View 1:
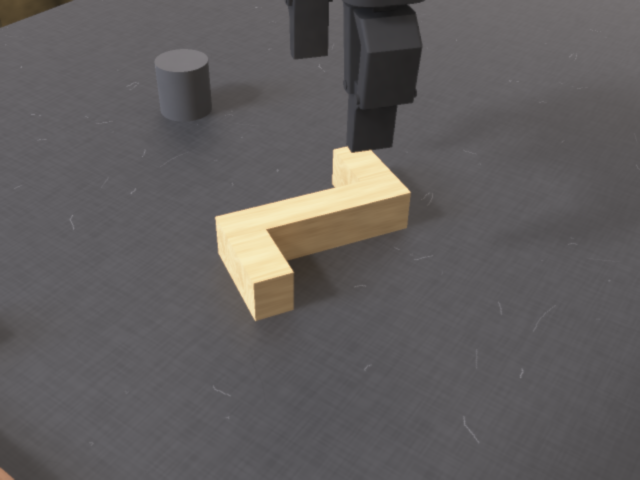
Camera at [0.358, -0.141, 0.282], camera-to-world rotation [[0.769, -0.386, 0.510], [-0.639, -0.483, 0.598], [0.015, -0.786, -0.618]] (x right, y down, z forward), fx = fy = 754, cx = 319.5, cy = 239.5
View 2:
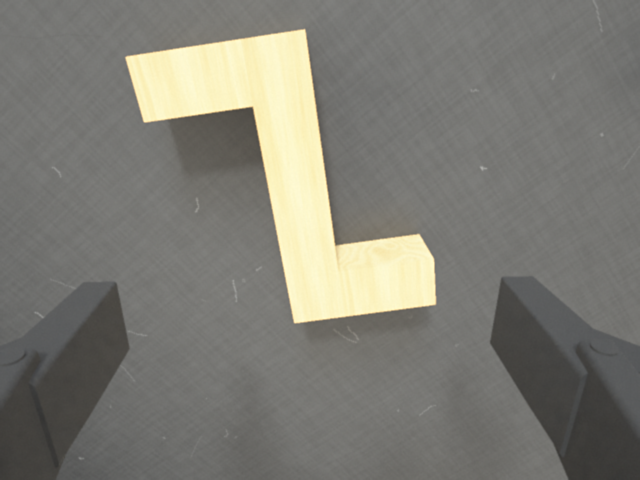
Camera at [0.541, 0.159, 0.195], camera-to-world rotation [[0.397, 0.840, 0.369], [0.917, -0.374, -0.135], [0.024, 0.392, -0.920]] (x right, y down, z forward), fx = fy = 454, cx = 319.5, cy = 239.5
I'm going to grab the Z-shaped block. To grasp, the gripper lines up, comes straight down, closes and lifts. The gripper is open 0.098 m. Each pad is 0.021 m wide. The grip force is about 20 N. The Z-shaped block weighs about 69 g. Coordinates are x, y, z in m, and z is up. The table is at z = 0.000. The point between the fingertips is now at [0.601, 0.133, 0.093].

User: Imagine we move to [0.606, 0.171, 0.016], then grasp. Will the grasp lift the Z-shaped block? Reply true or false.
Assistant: false
